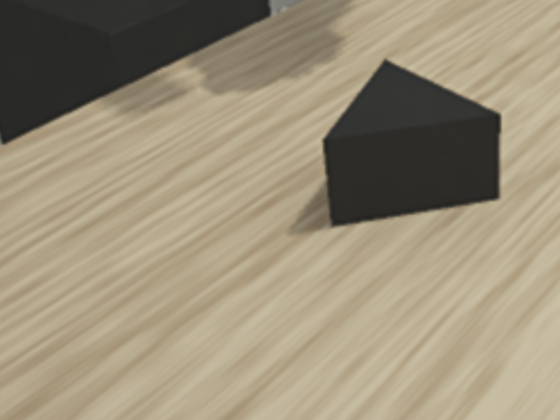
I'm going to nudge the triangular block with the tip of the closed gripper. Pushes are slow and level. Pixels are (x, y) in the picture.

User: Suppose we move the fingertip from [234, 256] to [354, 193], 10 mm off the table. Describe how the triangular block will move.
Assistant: It slides along with almost no turn.
